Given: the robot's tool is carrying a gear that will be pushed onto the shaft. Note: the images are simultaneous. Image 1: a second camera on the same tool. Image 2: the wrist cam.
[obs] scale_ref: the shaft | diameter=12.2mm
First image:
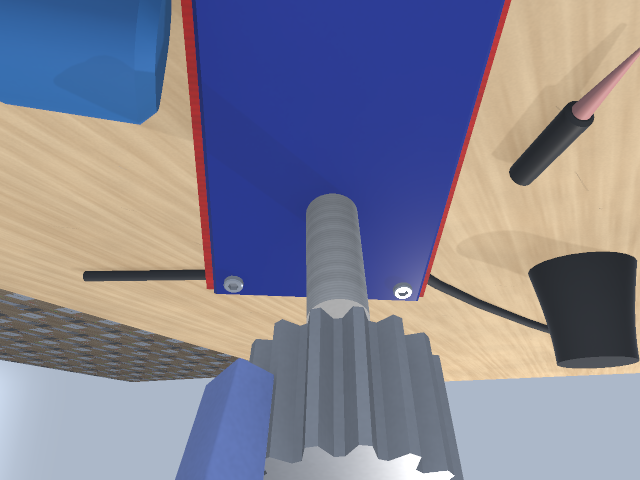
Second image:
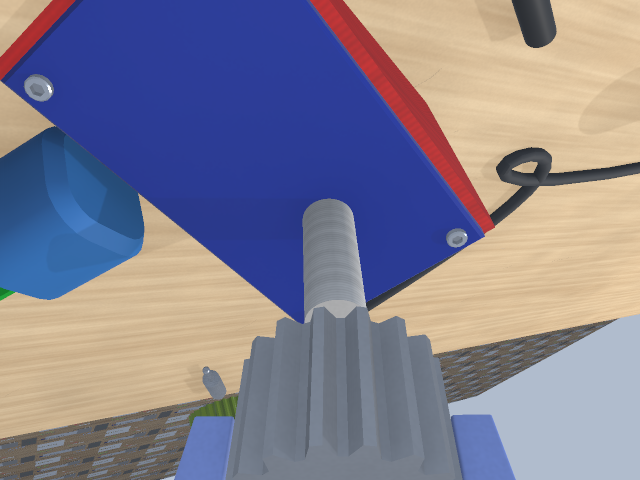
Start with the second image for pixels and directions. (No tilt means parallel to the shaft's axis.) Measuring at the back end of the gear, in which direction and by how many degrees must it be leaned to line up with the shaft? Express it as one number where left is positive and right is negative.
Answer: -3°
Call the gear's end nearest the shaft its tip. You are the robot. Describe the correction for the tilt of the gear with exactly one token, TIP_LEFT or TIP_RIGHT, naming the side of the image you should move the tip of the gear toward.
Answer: TIP_LEFT
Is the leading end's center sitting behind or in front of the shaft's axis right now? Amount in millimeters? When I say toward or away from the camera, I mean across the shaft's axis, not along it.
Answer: 0.0 mm
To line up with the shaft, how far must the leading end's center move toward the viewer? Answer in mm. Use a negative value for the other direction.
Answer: 0.0
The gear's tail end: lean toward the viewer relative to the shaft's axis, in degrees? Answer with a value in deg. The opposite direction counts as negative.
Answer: 0
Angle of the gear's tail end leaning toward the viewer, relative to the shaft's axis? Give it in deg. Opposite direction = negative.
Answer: 0
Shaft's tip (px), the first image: [338, 320]
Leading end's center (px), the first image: [342, 374]
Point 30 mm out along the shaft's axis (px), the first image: [347, 475]
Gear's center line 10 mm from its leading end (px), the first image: [343, 425]
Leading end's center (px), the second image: [341, 373]
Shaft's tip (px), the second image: [336, 322]
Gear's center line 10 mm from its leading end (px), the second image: [342, 425]
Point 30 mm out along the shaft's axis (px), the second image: [348, 473]
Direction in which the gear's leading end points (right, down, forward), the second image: [0.01, -0.63, 0.77]
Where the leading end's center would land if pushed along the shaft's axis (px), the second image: [336, 322]
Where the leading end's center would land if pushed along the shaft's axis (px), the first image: [338, 320]
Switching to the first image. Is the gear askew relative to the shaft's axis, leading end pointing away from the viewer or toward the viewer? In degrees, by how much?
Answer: 2° away
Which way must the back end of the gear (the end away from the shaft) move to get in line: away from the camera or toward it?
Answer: Away from the camera
